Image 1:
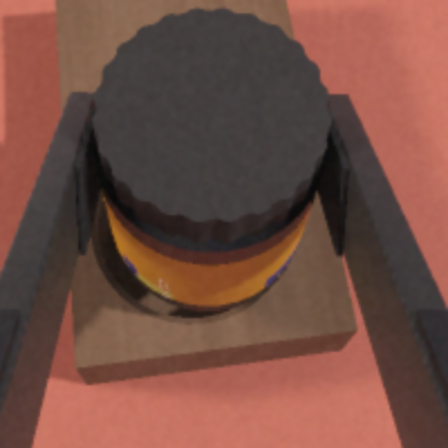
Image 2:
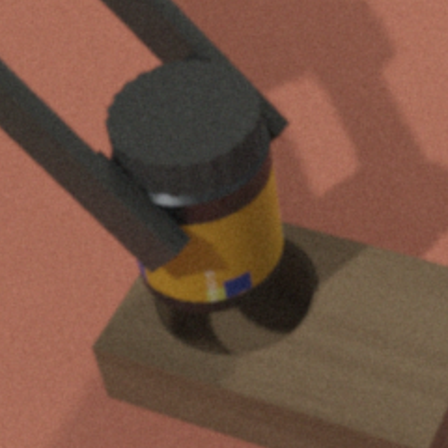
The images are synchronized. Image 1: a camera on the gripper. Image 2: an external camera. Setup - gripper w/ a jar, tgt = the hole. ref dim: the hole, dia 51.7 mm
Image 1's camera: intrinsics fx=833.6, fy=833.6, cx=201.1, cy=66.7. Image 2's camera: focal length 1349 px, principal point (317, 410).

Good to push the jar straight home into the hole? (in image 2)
Not yet. Move the jar 6.1 mm to the right. Then slide it straight in.
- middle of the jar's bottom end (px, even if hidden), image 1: (206, 219)
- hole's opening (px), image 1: (191, 220)
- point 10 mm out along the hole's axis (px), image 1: (191, 208)
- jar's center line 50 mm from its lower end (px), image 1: (210, 138)
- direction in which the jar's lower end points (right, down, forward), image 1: [-0.01, 0.49, 0.87]
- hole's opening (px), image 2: (236, 289)
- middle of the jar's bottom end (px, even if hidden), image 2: (212, 261)
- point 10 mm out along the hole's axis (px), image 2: (233, 269)
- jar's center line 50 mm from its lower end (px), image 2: (189, 147)
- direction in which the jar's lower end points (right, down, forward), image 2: [0.07, 0.59, 0.81]
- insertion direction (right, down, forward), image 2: [0.07, 0.59, 0.81]
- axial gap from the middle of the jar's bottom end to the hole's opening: 15.4 mm
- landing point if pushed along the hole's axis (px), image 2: (218, 292)
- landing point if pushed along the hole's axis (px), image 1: (205, 237)
